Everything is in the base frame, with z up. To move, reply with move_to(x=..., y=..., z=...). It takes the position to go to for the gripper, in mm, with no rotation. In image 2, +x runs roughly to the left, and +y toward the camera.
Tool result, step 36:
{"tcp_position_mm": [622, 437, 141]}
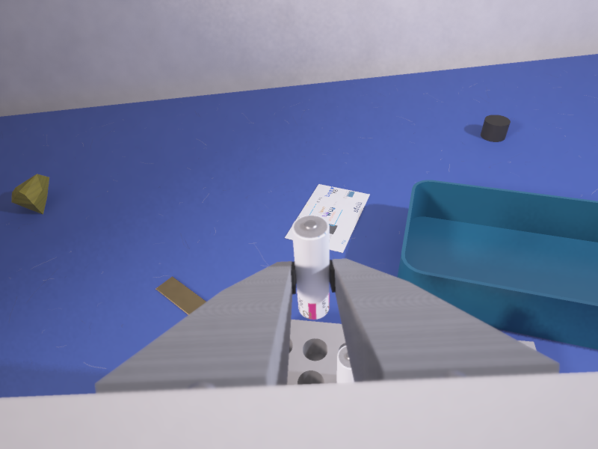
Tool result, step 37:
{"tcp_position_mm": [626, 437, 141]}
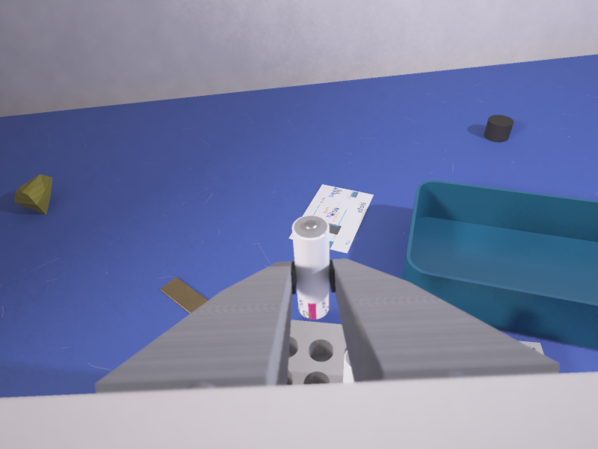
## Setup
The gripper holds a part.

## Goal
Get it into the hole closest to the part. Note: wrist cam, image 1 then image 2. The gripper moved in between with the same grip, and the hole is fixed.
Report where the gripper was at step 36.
[622, 437, 141]
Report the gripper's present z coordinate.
141
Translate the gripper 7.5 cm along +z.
move_to(x=626, y=437, z=216)
